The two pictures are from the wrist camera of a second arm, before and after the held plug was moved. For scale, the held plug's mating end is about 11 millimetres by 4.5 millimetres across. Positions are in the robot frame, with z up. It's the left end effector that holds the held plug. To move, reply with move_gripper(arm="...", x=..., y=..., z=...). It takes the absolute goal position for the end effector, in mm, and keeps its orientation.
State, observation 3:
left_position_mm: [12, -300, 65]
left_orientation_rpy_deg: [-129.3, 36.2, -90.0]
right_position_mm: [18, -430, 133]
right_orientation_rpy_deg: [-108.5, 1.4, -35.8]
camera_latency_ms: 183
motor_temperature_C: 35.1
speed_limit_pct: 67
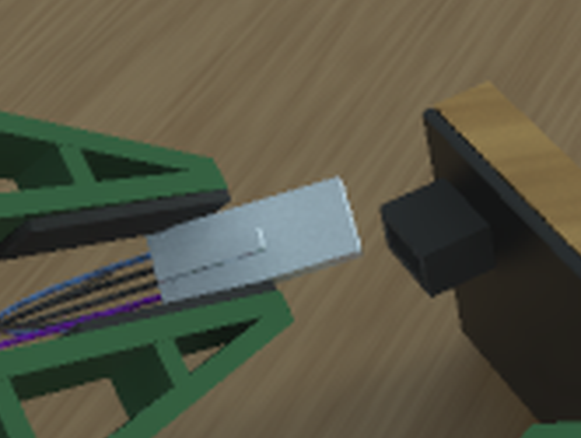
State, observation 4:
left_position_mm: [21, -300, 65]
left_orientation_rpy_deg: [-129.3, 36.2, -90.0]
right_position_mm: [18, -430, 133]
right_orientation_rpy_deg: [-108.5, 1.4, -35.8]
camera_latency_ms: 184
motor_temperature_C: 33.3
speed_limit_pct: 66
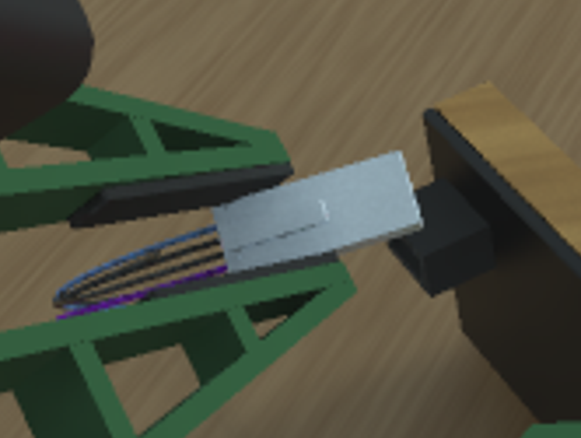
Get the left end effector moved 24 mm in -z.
move_gripper(arm="left", x=21, y=-300, z=41)

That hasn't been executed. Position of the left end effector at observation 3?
[12, -300, 65]
